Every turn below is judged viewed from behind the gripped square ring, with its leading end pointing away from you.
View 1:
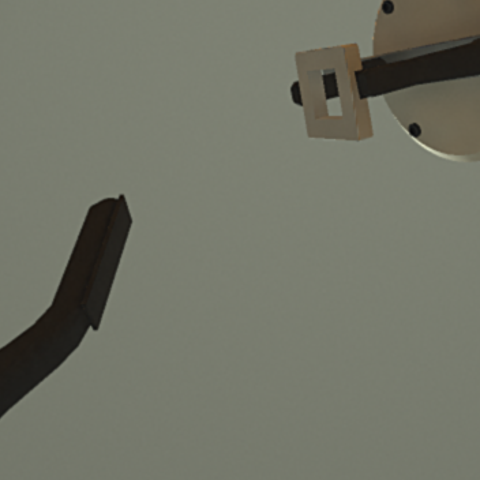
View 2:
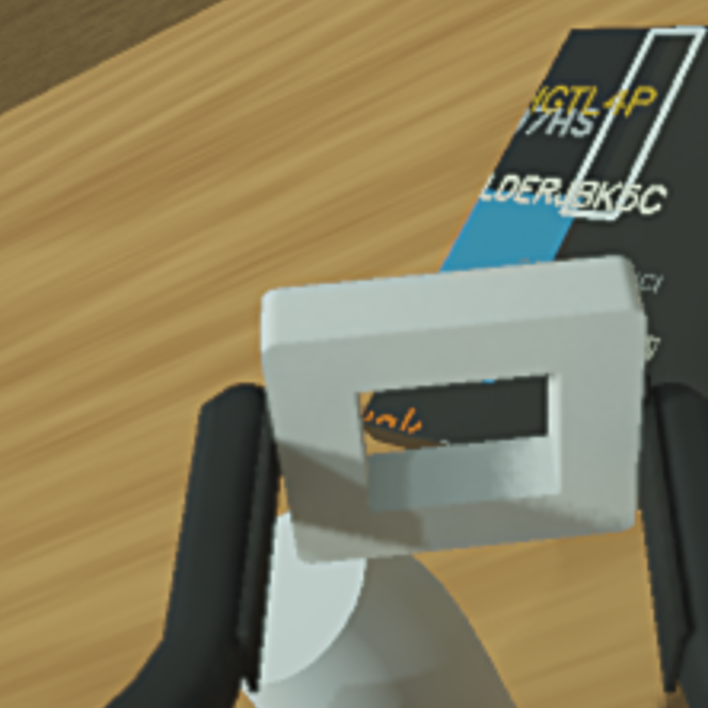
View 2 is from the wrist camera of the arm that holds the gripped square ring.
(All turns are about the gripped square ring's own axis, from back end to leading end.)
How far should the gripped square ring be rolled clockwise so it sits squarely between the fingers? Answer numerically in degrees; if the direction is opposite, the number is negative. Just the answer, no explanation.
3

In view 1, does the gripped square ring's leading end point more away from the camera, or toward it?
toward

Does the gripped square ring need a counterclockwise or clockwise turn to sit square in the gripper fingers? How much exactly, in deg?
3 degrees clockwise
